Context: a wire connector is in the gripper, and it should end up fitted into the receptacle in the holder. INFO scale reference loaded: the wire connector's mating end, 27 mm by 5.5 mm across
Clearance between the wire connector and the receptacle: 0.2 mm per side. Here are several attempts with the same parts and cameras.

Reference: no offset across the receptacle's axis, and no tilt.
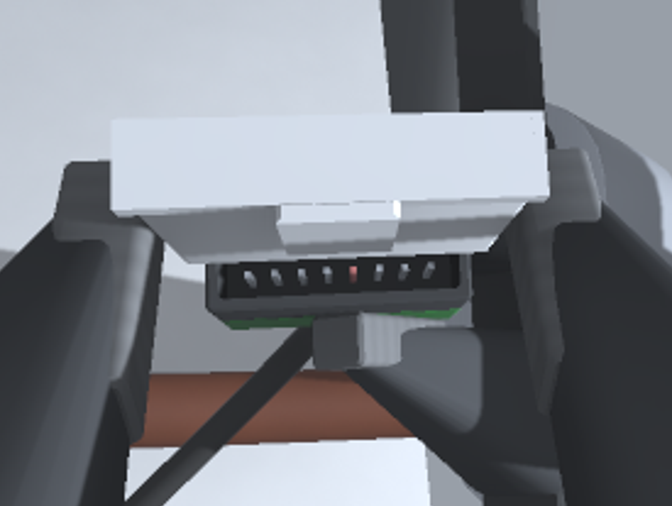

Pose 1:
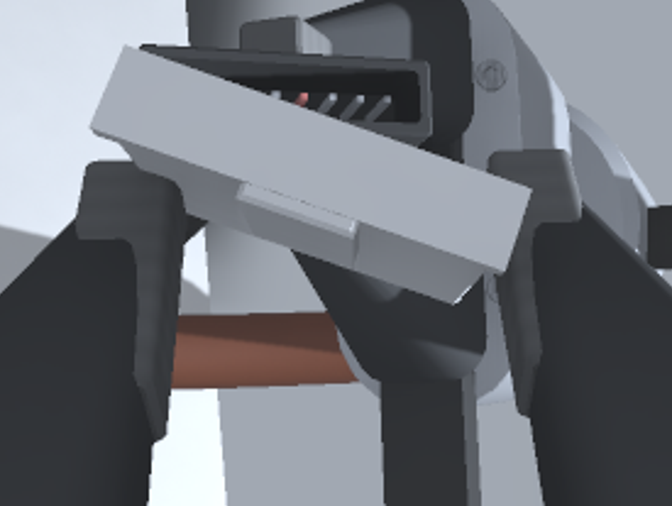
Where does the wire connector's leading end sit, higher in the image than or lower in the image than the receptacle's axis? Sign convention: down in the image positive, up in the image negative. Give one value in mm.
+16
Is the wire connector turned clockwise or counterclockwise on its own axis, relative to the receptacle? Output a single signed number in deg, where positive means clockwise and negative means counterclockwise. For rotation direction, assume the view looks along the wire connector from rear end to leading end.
+21.8

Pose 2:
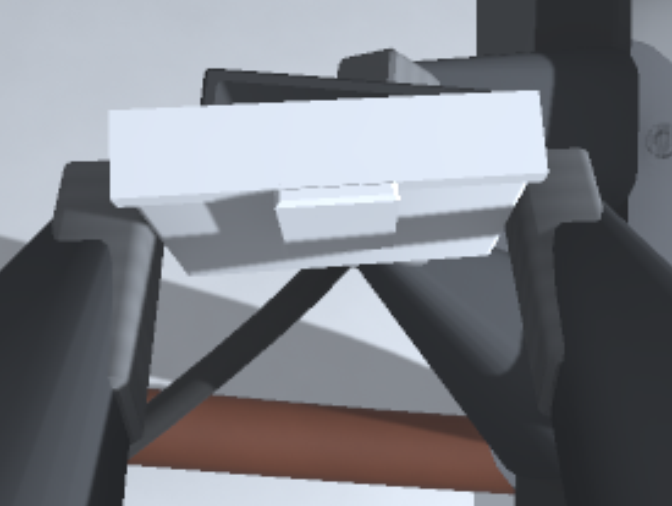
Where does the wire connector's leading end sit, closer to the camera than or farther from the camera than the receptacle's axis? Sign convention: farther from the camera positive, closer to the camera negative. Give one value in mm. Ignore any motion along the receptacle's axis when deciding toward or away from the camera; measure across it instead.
-11
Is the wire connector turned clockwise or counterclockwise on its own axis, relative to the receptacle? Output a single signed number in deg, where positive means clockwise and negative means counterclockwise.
-8.6

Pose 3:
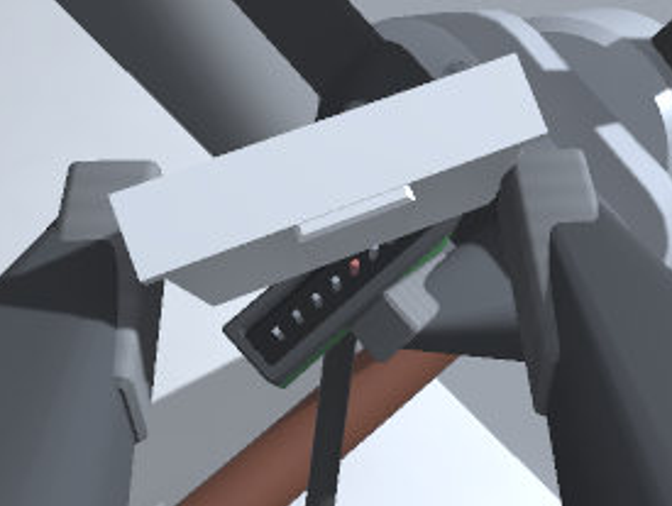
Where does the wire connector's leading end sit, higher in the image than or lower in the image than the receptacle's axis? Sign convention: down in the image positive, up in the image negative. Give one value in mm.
0
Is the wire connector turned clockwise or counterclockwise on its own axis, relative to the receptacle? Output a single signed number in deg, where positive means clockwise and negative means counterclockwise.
+20.7

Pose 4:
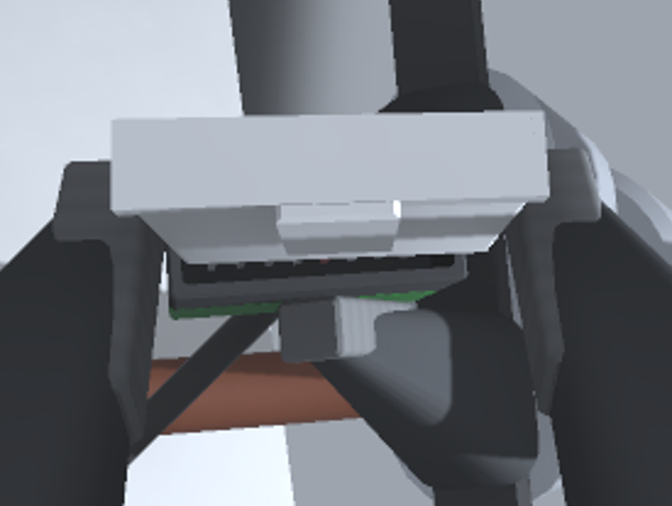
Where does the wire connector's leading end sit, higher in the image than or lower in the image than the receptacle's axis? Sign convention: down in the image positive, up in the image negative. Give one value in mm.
0
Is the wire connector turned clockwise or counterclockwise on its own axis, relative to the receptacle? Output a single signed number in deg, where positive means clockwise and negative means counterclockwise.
+2.4

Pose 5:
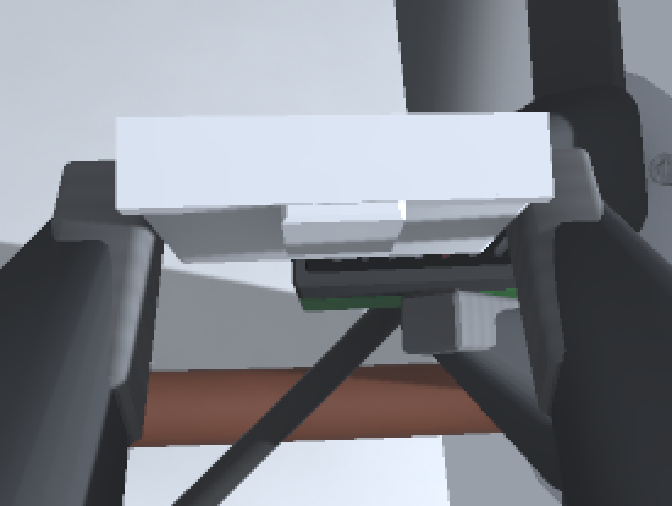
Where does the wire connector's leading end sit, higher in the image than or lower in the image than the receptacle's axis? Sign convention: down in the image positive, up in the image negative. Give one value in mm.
+1
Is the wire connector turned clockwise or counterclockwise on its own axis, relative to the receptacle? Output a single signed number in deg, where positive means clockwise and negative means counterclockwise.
0.0

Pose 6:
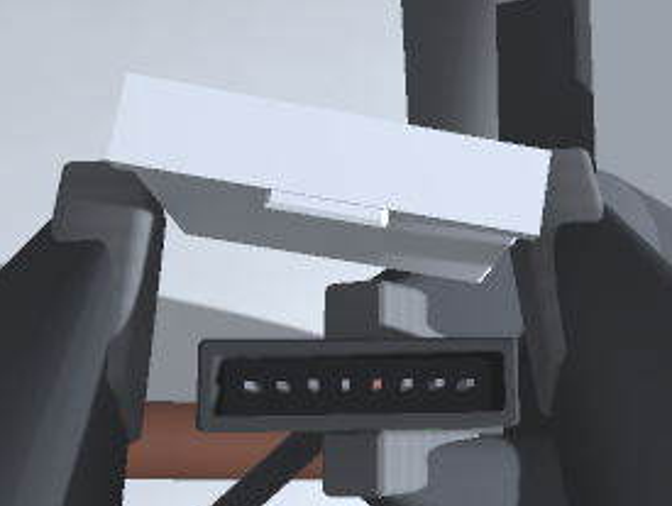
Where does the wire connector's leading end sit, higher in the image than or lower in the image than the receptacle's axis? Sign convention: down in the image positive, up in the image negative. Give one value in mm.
-13
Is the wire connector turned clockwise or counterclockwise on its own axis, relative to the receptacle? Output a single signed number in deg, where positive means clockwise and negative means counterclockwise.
+9.4
